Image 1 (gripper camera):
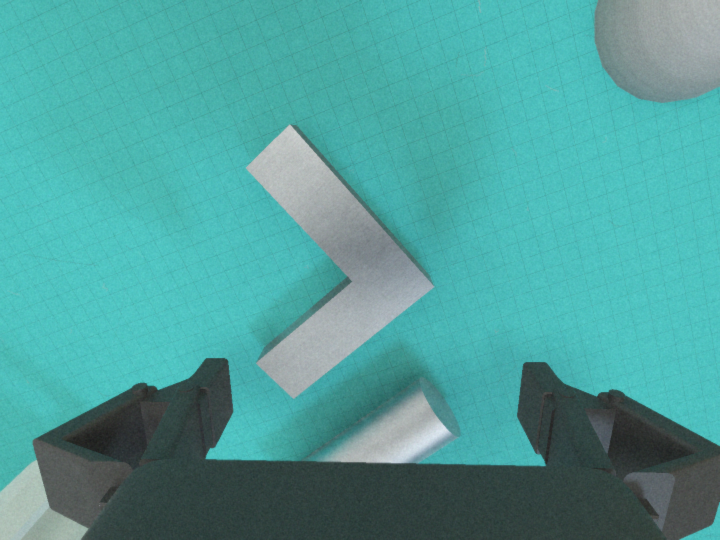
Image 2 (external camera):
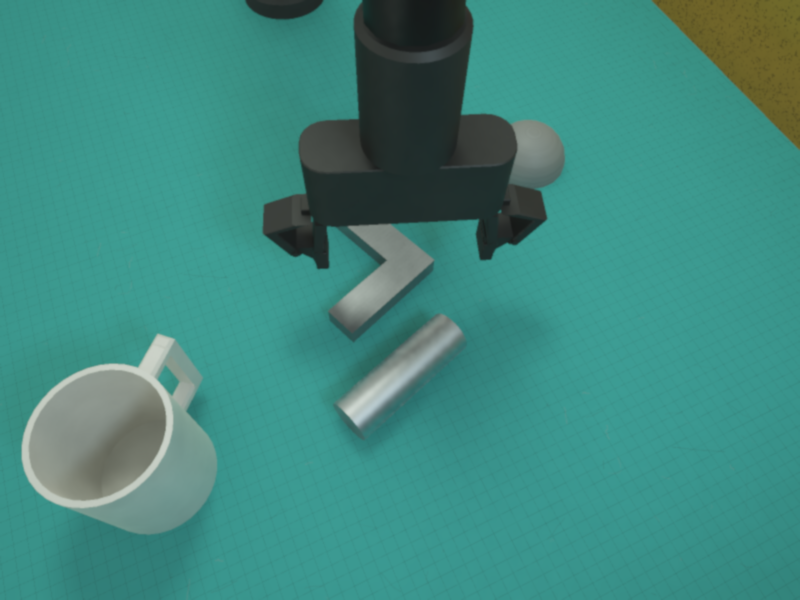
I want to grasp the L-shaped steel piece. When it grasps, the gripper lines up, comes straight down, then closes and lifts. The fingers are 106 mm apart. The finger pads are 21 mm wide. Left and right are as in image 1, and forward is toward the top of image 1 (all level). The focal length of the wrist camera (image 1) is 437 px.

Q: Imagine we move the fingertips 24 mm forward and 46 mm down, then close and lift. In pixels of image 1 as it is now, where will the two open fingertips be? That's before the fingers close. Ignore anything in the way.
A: (258, 284) and (492, 285)

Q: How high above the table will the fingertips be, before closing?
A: 21 mm

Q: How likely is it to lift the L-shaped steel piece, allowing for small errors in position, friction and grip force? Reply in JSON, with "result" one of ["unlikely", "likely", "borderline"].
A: {"result": "unlikely"}
